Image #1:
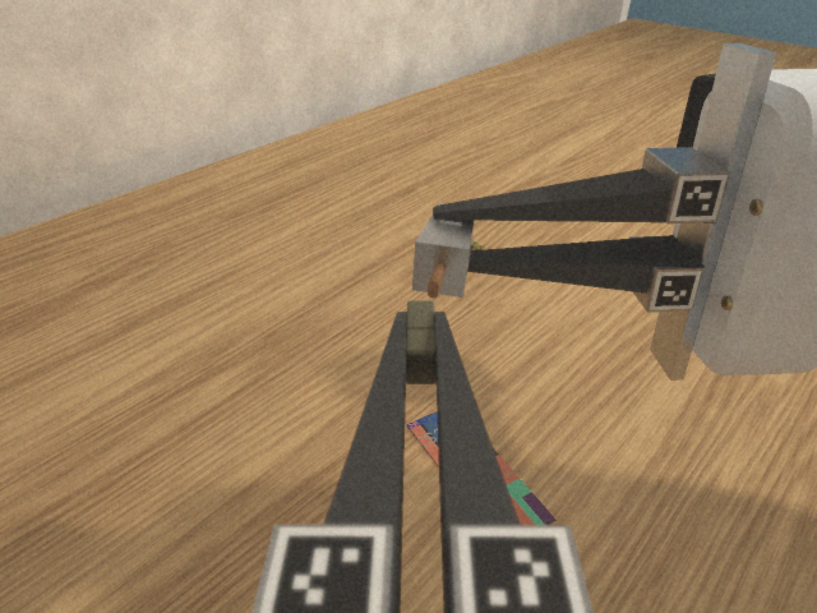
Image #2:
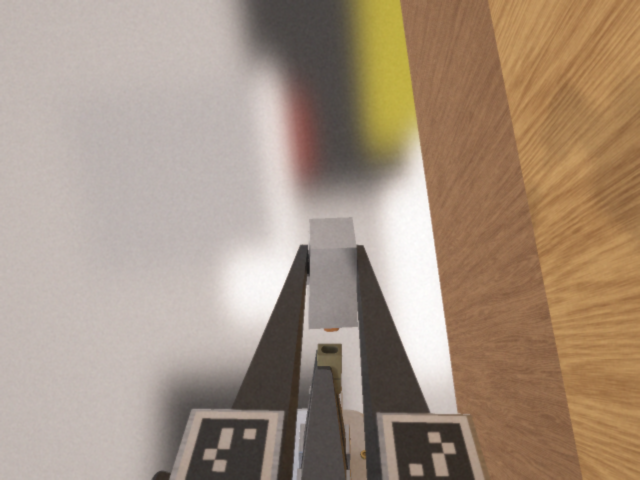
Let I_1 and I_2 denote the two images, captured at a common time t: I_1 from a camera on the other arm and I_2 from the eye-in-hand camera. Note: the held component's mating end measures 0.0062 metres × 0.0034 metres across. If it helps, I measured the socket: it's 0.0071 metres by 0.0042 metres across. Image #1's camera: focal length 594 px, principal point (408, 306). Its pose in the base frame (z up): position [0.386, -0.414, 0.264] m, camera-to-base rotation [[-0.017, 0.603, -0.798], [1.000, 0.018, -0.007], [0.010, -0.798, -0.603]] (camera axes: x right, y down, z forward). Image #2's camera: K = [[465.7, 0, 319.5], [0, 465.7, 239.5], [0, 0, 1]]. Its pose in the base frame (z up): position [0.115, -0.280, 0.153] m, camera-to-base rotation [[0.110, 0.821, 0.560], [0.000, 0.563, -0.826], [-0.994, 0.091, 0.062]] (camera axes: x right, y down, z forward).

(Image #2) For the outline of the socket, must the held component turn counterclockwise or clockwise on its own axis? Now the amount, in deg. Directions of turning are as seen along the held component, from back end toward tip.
4° clockwise

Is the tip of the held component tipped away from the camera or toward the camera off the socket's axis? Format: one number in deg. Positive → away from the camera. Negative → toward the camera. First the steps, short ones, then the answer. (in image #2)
If it were straight, the held component would be seen about 45° from end-on
It's seen about 34° from end-on
Its back end leans 45 - 34 = 11° toward the camera, so its tip points away from the camera
Final answer: +11

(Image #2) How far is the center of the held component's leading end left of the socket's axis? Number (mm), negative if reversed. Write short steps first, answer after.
Tip at (331, 328), socket at (329, 349)
Gap along the axis ≈ 15.6 mm
Pushed straight in, it lands at (331, 356)
Its miss has a component of 1.5 px right
Scale that way ≈ 2.48 px/mm
Offset = 1.5 / 2.48 = 0.6 mm
Final answer: -0.6

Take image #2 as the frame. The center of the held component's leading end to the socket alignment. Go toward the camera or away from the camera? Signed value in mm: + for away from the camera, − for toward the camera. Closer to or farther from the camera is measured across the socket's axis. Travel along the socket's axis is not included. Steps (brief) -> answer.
Image #2: tip at (331, 328), socket at (329, 349)
Image #1: tip at (433, 289), socket at (420, 315)
Let g be the gap along the axis, d the offset away from image #2's camera, and s the offset to the right in image #2
s ≈ 0.6 mm
In image #2 it looks 7.8 mm out along the axis: 0.68 g + 0.74 d = 7.8
In image #1 it looks 3.7 mm across the axis (right is positive): -1.0 d = 3.7
Solving: g = 15.5 mm, d = -3.7 mm
Final answer: +3.7

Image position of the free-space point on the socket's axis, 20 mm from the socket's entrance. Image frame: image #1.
(420, 280)

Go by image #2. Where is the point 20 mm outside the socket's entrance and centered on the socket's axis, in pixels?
(330, 313)

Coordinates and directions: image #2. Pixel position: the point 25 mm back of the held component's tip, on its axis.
(331, 286)

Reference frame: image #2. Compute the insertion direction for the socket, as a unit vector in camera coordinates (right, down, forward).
[0.01, 0.83, 0.56]

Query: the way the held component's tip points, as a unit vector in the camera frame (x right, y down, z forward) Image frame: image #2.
[0.01, 0.71, 0.71]

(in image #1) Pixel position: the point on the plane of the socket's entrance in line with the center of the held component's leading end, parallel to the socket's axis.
(434, 317)

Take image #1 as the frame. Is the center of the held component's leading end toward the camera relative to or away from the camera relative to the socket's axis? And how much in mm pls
0.7 mm away

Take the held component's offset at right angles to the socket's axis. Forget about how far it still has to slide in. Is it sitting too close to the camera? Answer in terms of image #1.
No
